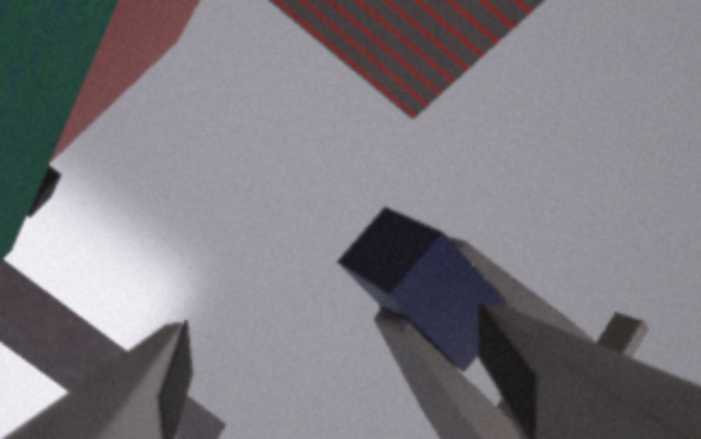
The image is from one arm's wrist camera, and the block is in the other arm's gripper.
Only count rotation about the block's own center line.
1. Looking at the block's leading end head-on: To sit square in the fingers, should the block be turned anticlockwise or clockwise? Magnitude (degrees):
anticlockwise, 8 degrees
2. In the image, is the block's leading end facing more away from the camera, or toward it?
toward
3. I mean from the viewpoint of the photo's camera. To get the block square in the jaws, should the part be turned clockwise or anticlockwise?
anticlockwise
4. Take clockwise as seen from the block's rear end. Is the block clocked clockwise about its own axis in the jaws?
no
